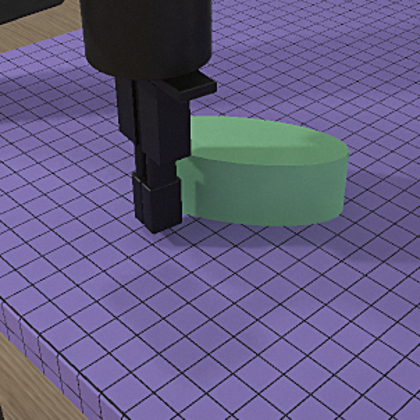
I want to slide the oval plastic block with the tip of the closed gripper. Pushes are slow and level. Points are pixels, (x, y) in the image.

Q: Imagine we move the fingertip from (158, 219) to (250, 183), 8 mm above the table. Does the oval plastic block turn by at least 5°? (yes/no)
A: yes
